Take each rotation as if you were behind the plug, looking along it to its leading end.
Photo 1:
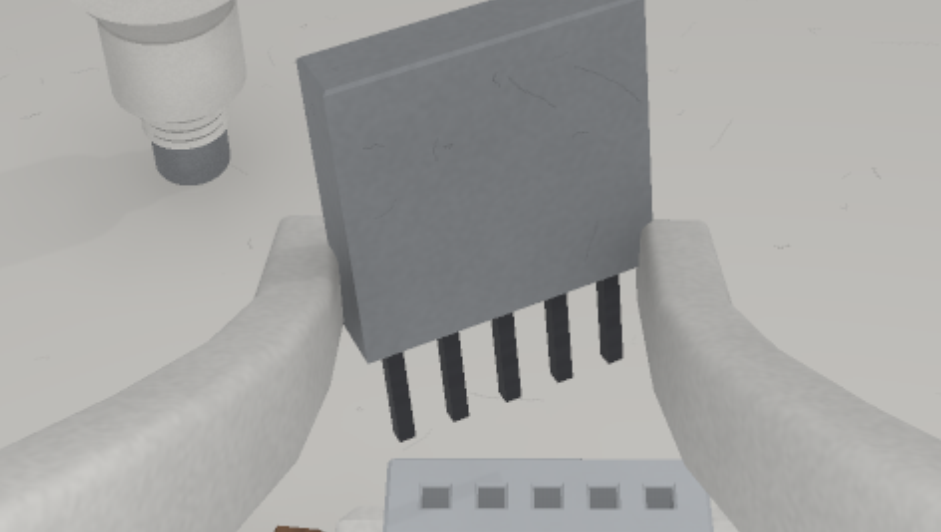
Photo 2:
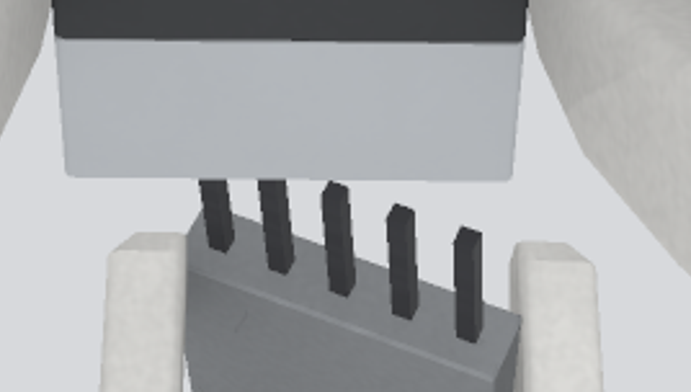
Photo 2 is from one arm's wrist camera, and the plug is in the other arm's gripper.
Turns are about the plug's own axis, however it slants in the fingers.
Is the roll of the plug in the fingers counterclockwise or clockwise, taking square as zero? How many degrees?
counterclockwise, 25°
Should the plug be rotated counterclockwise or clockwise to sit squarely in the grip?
clockwise
